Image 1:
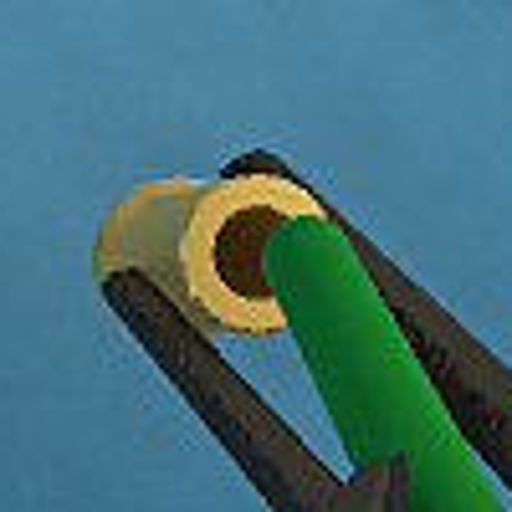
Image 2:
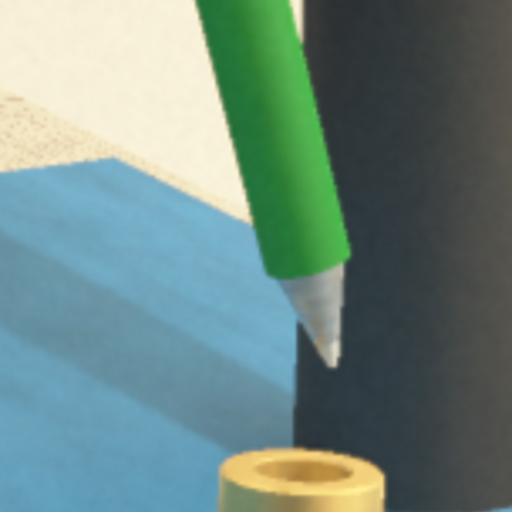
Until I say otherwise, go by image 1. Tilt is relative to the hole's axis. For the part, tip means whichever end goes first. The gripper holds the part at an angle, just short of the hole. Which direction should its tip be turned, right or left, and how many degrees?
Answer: Left, 4 degrees

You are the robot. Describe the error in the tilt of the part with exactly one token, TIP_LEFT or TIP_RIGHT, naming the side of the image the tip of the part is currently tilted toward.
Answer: TIP_RIGHT

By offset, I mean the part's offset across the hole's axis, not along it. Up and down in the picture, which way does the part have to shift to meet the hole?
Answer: Down

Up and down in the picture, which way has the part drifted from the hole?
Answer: Up

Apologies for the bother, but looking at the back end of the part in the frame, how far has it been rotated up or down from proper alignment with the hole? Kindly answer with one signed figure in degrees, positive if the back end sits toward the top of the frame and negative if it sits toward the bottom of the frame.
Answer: -20°
